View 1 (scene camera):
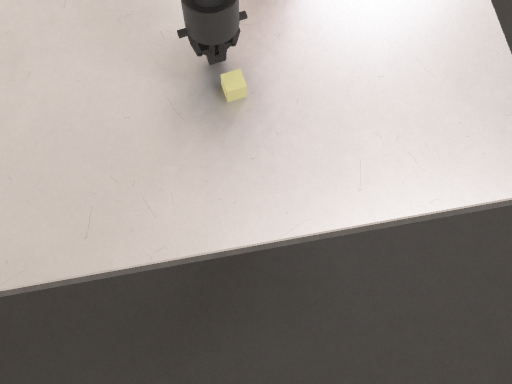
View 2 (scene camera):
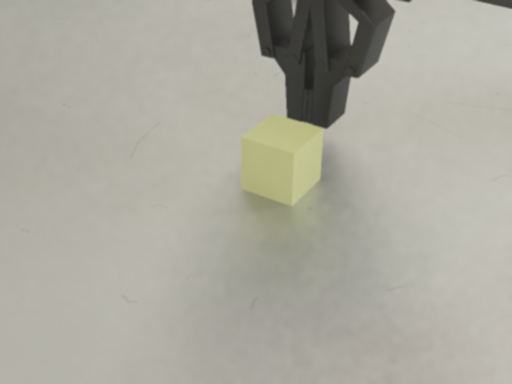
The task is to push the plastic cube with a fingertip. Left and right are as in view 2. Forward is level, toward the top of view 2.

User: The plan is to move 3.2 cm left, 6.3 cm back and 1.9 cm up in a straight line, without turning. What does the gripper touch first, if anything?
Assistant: The plastic cube
